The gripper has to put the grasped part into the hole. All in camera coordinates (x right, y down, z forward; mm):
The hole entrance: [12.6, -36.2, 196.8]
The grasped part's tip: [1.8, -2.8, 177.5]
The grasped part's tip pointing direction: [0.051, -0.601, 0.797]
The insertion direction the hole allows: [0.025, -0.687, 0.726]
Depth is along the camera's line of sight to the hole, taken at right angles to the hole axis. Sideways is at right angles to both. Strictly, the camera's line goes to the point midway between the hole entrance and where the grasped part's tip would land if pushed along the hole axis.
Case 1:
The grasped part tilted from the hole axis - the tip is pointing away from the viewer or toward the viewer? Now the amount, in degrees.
6° away
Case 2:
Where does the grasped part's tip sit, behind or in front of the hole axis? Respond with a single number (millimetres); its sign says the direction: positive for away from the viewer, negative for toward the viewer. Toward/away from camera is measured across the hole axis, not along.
11
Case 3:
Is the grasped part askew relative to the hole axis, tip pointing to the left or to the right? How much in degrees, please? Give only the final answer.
1° right
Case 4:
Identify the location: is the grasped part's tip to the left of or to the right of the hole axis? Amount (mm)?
10 mm left
